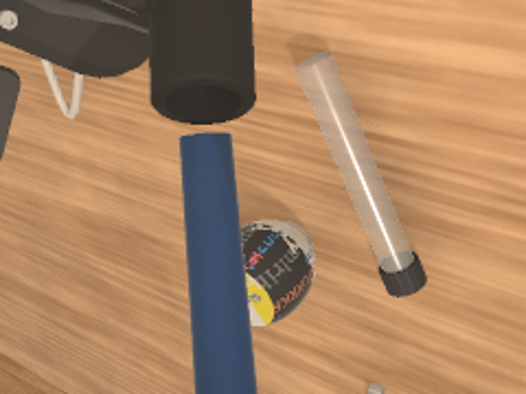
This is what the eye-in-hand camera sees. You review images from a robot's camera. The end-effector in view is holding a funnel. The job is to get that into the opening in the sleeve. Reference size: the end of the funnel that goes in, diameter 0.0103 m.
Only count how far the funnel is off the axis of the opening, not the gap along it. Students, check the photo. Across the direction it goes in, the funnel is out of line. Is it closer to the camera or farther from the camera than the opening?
Farther

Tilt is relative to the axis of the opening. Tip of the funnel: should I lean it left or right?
Right.

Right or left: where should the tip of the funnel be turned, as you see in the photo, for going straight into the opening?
right

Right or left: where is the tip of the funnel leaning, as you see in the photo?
left

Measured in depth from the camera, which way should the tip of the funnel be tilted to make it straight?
Away from the camera
